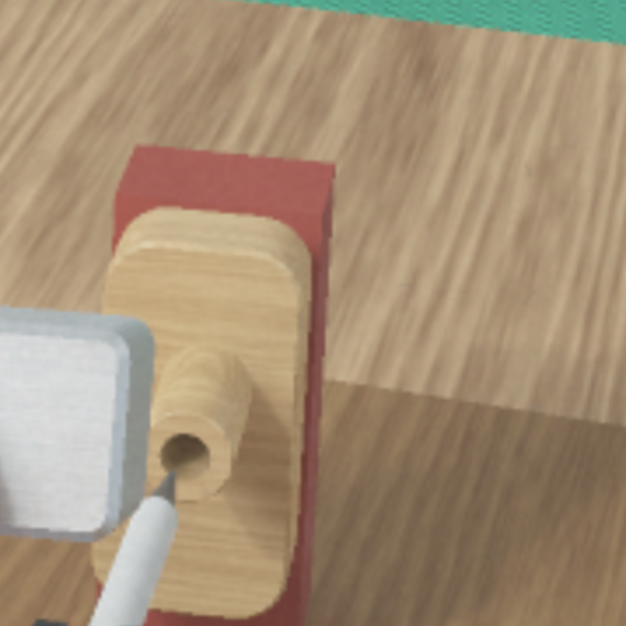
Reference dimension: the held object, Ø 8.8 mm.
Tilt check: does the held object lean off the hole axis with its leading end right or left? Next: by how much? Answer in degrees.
2° right

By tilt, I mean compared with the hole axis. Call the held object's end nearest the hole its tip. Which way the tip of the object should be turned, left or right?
It should be turned to the left.

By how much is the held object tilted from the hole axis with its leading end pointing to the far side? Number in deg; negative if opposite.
1

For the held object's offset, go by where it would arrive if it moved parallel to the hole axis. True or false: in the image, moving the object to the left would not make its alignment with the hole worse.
False

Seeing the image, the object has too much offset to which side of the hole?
The left
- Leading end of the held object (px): (173, 471)
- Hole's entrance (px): (185, 457)
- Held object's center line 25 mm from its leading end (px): (150, 532)
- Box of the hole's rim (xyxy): [159, 433, 210, 481]
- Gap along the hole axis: 7.8 mm
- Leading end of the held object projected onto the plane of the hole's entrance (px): (179, 452)
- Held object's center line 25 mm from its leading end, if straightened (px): (153, 536)
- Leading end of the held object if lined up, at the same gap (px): (179, 476)
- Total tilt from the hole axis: 2°
